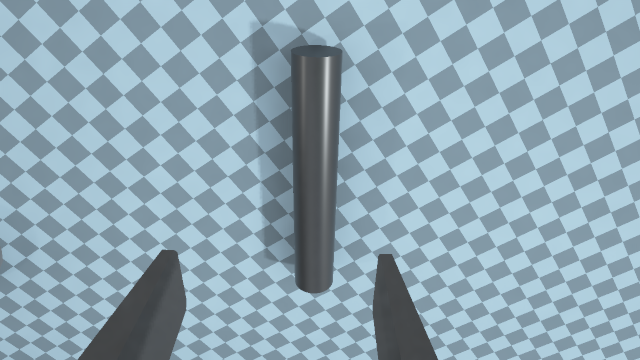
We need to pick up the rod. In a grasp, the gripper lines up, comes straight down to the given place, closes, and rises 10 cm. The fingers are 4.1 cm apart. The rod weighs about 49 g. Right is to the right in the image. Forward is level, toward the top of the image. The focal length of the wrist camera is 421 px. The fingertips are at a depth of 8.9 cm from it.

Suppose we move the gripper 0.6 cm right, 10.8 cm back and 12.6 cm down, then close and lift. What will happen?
It's held firmly, and lifts cleanly.

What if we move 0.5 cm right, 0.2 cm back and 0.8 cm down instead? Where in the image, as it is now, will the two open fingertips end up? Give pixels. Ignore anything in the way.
(215, 259) and (393, 263)

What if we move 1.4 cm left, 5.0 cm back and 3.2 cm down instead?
(191, 322) and (313, 325)

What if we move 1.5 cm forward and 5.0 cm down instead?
(222, 121) and (360, 124)

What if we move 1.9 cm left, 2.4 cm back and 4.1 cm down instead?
(171, 243) and (297, 245)

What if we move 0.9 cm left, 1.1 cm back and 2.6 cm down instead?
(182, 242) and (330, 244)

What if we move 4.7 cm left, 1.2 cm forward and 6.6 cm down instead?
(94, 112) and (216, 115)

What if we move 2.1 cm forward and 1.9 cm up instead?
(121, 264) and (398, 269)
